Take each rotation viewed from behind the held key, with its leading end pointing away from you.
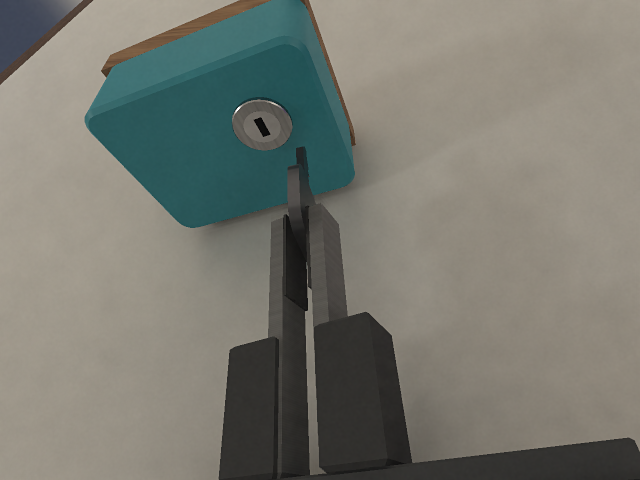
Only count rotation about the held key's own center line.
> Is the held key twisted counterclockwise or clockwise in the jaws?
Clockwise
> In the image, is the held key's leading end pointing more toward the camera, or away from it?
Away
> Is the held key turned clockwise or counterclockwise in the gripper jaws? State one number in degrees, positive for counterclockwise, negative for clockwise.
-15
